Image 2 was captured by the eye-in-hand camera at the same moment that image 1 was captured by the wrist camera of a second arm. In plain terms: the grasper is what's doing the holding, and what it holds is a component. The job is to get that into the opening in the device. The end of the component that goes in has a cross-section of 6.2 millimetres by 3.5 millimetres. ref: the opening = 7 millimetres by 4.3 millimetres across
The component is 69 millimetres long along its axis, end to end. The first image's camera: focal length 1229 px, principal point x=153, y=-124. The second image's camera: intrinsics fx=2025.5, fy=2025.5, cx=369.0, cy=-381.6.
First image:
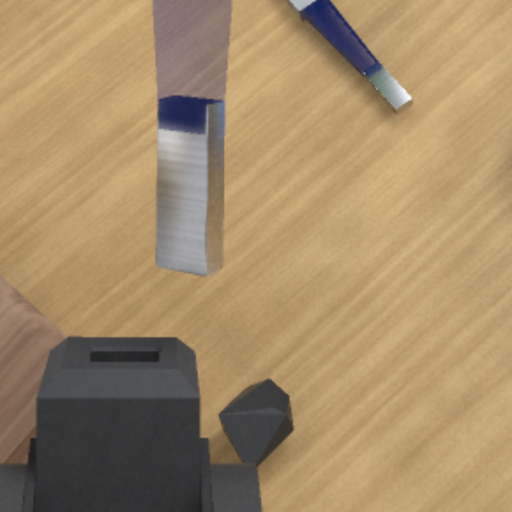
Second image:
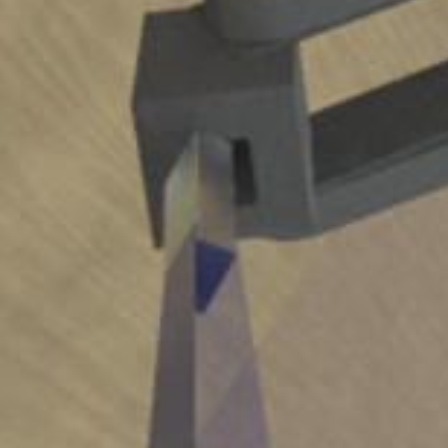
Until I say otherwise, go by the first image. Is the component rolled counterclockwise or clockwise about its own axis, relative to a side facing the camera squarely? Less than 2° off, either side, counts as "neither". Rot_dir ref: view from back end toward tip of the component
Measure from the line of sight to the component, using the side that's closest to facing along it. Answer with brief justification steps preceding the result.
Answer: Across its tip, its midline runs from x=164, y=262 to x=214, y=273
Square to the camera, that would run from x=159, y=267 to x=219, y=268
So it's rolled about 32° clockwise
Answer: Clockwise
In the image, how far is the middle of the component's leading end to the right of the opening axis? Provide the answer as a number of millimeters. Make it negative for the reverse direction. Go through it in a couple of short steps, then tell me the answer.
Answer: Tip at x=189, y=267, opening at x=124, y=354
Gap along the axis ≈ 8.1 mm
Pushed straight in, it lands at x=189, y=349
Its miss has a component of 64.7 px right
Scale that way ≈ 9.86 px/mm
Offset = 64.7 / 9.86 = 6.6 mm
Answer: 6.6
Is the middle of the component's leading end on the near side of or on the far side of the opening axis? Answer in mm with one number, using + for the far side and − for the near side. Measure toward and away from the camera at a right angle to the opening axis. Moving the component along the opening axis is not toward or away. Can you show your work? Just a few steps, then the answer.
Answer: The first image: tip at x=189, y=267, opening at x=124, y=354
The second image: tip at x=198, y=163, opening at x=229, y=175
Let g be the gap along the axis, d the offset away from the first image's camera, and s the offset to the right in the first image
s ≈ 6.6 mm
In the first image it looks 8.2 mm out along the axis: 0.96 g + 0.28 d - 0.01 s = 8.2
In the second image it looks -2.8 mm across the axis (right is positive): -0.98 d - 0.17 s = -2.8
Solving: g = 8.1 mm, d = 1.7 mm
Answer: 1.7
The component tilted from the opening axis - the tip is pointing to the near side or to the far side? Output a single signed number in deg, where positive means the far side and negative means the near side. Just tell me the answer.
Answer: 3
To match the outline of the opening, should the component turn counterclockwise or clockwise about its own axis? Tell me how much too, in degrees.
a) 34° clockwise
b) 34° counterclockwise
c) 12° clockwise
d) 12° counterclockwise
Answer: b
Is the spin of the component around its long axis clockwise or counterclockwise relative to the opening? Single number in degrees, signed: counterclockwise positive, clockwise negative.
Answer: -34
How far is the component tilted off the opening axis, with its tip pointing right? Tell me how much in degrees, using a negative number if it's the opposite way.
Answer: -1
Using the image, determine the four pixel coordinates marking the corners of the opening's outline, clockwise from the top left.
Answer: x=91, y=347, x=159, y=348, x=159, y=360, x=88, y=360
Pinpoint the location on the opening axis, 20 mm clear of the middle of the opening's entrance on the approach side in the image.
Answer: x=125, y=152
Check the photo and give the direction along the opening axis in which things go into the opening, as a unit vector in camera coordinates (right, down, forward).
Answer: [0.00, 1.00, -0.09]
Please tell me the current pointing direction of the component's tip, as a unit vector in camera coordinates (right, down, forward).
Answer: [-0.01, 1.00, -0.03]
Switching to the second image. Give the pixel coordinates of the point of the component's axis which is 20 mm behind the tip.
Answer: x=201, y=297
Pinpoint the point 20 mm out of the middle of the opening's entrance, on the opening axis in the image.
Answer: x=222, y=308
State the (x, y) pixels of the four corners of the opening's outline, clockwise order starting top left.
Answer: x=201, y=145, x=248, y=139, x=257, y=206, x=211, y=211
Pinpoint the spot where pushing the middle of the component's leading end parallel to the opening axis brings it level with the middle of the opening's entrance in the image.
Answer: x=202, y=115
